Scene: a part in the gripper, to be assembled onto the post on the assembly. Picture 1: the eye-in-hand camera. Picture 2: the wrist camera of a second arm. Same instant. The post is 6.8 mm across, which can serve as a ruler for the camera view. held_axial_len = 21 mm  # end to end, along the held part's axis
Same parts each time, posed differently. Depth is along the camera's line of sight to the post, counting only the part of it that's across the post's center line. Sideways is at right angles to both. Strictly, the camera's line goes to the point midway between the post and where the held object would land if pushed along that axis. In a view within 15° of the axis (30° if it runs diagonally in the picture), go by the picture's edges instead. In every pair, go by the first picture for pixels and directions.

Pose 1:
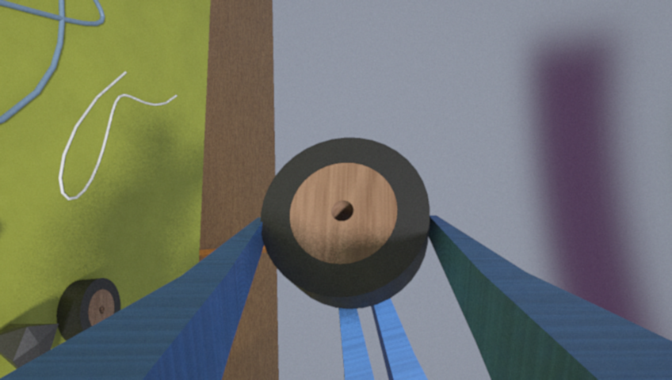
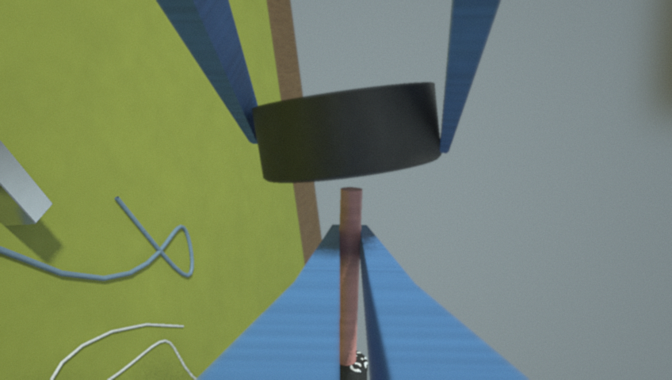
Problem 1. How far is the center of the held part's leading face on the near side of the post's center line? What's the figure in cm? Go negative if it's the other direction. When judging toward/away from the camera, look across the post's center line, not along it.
0.14

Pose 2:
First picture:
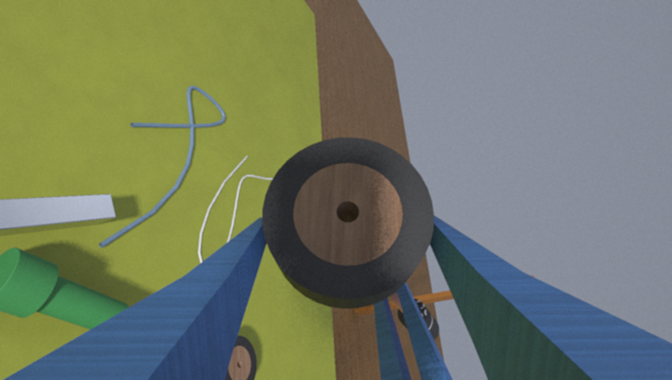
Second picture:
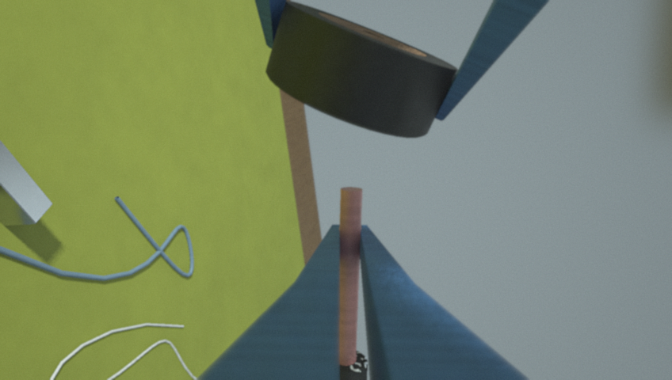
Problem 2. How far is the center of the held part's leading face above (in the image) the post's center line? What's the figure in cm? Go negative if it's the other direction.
0.62
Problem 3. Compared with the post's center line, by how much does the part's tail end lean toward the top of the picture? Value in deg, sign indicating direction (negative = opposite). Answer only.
-9

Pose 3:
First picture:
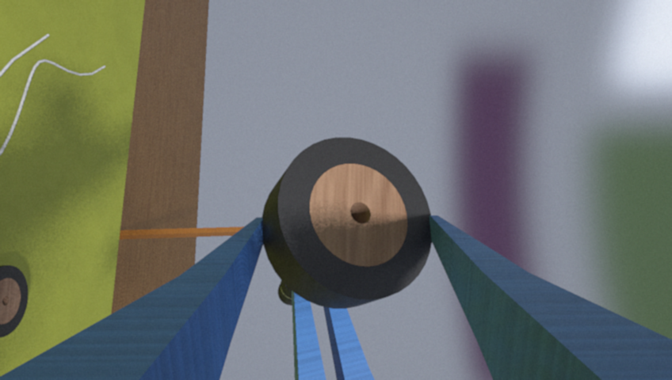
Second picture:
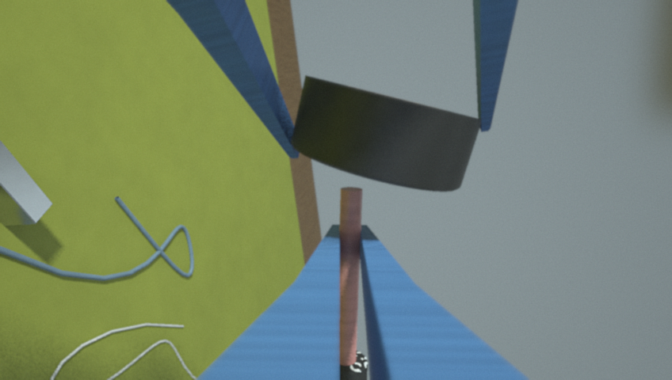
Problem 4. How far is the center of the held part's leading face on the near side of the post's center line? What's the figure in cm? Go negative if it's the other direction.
-0.60
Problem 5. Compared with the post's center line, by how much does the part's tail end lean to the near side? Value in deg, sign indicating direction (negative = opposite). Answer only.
-6

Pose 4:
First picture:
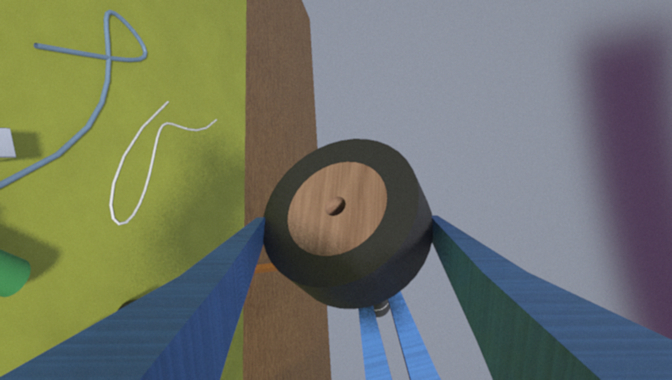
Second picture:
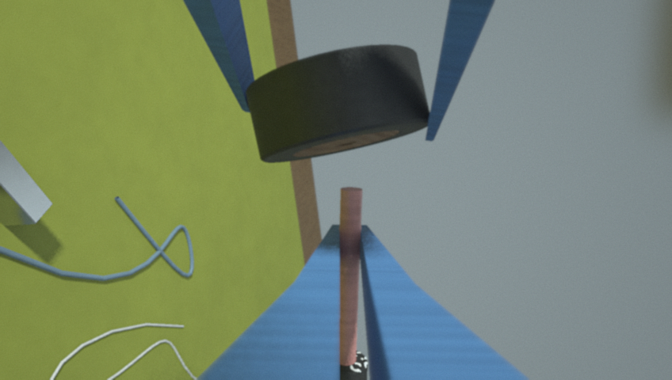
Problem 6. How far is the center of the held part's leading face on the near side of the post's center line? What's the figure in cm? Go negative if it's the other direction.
-0.28
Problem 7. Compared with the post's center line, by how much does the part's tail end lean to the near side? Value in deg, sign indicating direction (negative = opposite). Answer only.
-10
